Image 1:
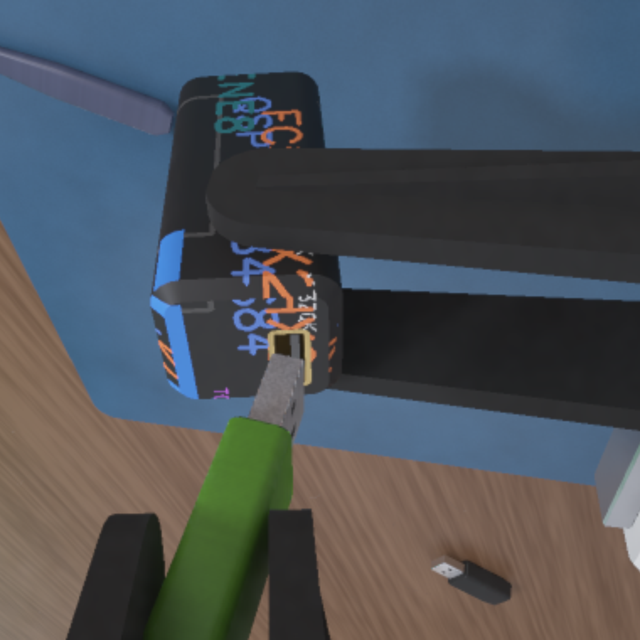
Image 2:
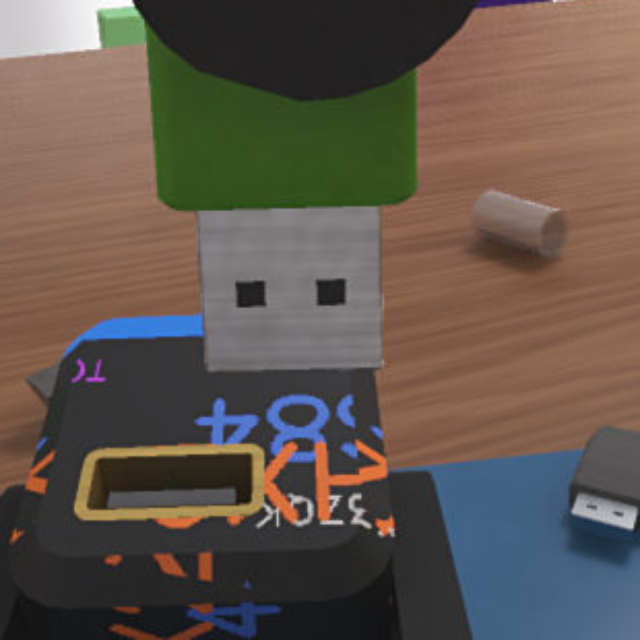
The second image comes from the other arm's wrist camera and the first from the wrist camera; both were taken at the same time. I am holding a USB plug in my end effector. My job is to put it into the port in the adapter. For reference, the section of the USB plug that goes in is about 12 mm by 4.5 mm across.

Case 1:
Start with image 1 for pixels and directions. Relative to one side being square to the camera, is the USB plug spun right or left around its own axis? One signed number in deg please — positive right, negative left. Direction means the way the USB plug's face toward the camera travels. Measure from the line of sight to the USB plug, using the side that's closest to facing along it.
-12
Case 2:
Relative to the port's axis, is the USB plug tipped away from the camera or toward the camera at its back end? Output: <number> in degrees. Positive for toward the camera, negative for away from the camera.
0
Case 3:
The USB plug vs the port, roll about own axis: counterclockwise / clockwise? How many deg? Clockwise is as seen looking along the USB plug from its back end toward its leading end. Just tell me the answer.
Clockwise, 1°
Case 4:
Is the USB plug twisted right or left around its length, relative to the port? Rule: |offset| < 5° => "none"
none
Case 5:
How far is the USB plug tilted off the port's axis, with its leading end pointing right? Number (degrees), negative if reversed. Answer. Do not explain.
18
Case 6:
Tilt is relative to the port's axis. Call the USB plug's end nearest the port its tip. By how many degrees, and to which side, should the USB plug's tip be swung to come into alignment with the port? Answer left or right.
18 degrees, left
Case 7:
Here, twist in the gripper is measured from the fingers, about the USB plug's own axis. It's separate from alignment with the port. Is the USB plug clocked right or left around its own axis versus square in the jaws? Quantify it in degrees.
0°
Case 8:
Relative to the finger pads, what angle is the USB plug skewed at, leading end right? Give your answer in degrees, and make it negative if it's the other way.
18
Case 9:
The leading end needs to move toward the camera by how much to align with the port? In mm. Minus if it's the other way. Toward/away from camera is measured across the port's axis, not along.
-9.8
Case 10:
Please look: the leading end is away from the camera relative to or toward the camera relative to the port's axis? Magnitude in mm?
Toward, 9.8 mm
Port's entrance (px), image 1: x=290, y=358
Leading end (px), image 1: x=288, y=382
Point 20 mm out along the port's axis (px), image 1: x=294, y=470
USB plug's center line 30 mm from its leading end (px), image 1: x=215, y=592
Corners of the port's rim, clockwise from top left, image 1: x=273, y=334, x=304, y=332, x=306, y=381, x=277, y=383
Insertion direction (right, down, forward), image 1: [-0.01, -0.66, 0.75]
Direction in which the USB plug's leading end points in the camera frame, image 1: [0.29, -0.65, 0.70]
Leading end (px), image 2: x=294, y=357
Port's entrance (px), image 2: x=171, y=481
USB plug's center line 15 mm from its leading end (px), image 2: x=286, y=147
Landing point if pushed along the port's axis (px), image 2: x=300, y=474
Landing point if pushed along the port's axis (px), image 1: x=286, y=317
